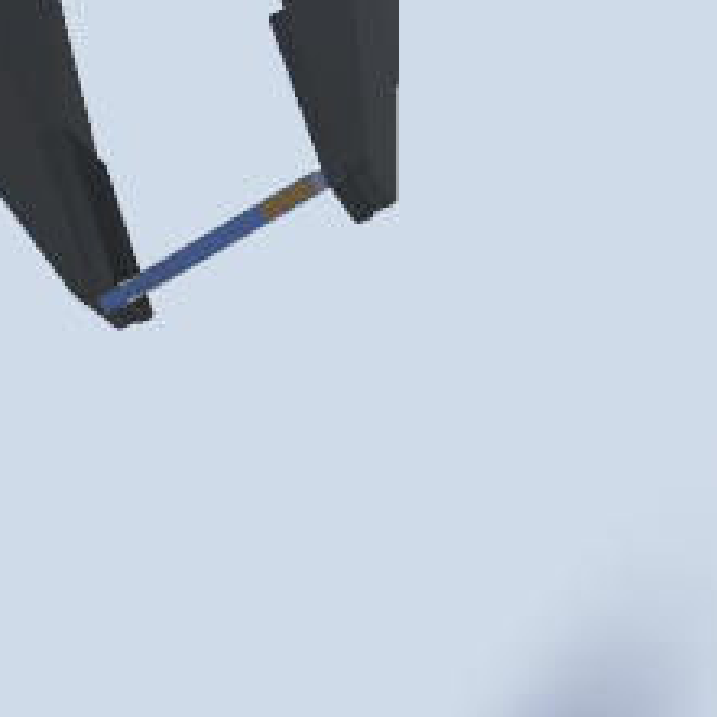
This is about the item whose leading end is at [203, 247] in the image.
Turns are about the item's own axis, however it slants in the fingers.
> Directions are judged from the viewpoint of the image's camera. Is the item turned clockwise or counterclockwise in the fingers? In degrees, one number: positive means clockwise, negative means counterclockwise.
-5
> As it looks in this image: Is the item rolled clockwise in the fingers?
no
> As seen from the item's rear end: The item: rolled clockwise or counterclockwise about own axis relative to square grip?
clockwise
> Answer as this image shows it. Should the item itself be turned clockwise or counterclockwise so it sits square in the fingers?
clockwise
